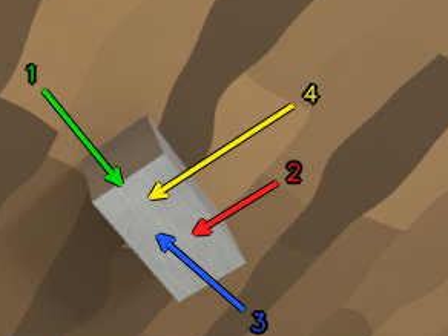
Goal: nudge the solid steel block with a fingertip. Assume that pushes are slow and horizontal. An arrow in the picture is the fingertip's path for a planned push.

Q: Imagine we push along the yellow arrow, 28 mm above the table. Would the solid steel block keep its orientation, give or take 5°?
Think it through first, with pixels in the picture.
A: The push goes from [292, 106] to [152, 196].
In the picture, it goes mostly left.
The center of mass is at [162, 209]. Projected to the push's height, it's at [168, 225].
The push's line passes above the center of mass.
Pushing left, above the center of mass, turns it counterclockwise.
Answer: No
